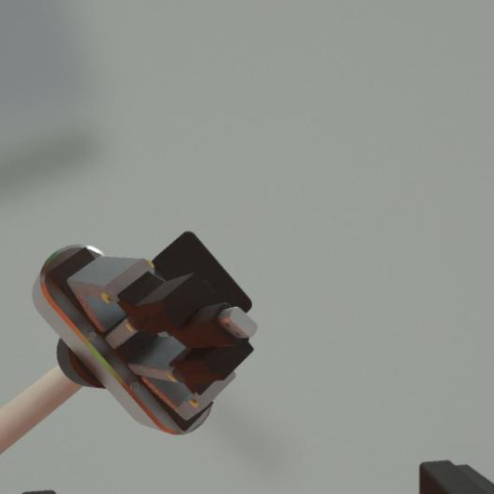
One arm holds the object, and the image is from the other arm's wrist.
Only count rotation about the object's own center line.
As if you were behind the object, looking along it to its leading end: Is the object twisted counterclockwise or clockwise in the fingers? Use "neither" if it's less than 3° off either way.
clockwise

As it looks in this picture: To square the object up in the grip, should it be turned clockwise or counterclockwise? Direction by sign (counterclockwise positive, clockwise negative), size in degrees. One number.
-13

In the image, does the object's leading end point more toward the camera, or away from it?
toward

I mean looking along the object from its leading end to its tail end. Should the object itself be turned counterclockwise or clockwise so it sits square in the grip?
clockwise

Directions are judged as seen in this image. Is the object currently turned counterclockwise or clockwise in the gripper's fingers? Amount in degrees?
counterclockwise, 13°
